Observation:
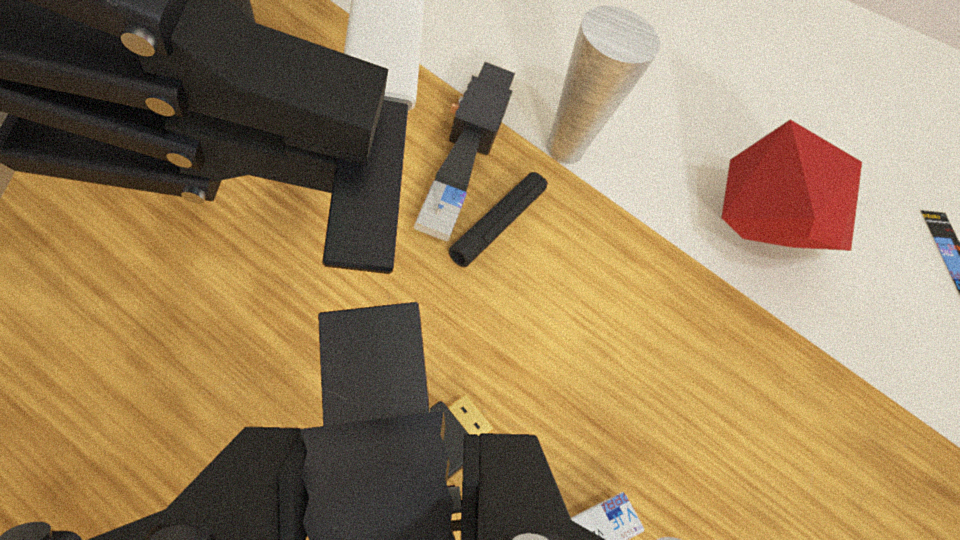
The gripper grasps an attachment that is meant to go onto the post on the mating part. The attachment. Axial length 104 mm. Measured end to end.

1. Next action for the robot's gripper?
Tilt the attachment's back end 10° left, pivoting on its leading end. Roll it 11° clockwise, as seen from its back end. Move the attachment 3 mm left and 2 mm away from the camera. Then push it straight on.
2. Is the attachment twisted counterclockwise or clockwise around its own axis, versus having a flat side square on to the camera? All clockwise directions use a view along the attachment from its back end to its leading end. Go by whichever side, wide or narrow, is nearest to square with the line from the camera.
Counterclockwise
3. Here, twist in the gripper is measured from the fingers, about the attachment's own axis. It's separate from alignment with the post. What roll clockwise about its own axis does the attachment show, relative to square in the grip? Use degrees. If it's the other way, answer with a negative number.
0
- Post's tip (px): (357, 269)
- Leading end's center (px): (370, 312)
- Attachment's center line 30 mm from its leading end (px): (384, 501)
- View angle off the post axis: 68°
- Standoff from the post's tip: 8 mm
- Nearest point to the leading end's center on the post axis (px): (352, 313)
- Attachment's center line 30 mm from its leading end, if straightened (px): (350, 502)
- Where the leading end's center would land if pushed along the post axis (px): (375, 267)
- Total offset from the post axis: 3 mm
